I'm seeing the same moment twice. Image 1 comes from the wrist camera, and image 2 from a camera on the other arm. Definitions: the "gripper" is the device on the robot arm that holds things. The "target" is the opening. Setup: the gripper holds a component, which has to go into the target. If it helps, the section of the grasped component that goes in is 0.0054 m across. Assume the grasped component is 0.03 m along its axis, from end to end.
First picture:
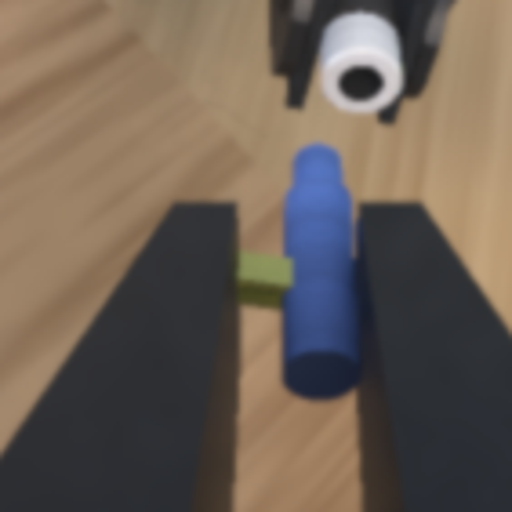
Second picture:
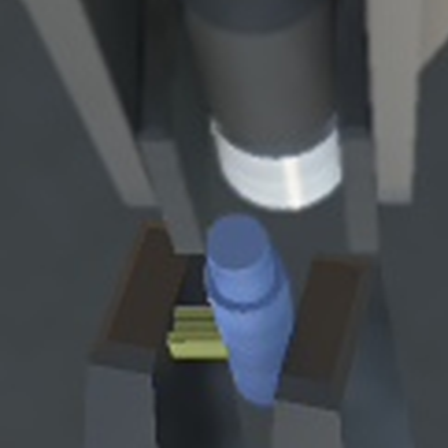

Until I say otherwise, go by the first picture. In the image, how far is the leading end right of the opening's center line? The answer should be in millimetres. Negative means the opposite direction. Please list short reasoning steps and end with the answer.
Leading end at (317, 161), opening at (361, 83)
Gap along the axis ≈ 15.3 mm
Pushed straight in, it lands at (315, 76)
Its miss has a component of 44.8 px left
Scale that way ≈ 8.47 px/mm
Offset = 44.8 / 8.47 = 5.3 mm
Final answer: -5.3
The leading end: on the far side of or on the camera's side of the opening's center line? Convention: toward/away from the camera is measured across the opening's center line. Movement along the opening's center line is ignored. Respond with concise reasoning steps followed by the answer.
The first picture: leading end at (317, 161), opening at (361, 83)
The second picture: leading end at (235, 242), opening at (285, 150)
Let g be the gap along the axis, d the offset away from the first picture's camera, and s the offset to the right in the first picture
s ≈ -5.3 mm
In the first picture it looks 8.2 mm out along the axis: 0.61 g + 0.79 d + 0.02 s = 8.2
In the second picture it looks 6.7 mm out along the axis: 0.49 g - 0.8 d + 0.36 s = 6.7
Solving: g = 15.4 mm, d = -1.3 mm
Final answer: camera's side
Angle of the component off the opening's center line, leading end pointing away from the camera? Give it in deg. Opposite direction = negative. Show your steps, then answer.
If it were straight, the component would be seen about 41° from end-on
It's seen about 41° from end-on
Its rear end leans 41 - 41 = 0°
Final answer: 0
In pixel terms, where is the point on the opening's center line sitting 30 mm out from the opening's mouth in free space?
(371, 265)
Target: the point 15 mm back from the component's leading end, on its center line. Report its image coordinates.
(319, 259)
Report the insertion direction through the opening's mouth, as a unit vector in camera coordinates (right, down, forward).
[0.00, -0.66, 0.75]
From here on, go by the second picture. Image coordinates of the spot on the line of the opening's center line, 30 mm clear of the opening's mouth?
(312, 312)
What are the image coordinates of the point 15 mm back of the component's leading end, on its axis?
(254, 313)
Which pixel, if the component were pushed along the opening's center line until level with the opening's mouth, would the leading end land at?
(211, 149)
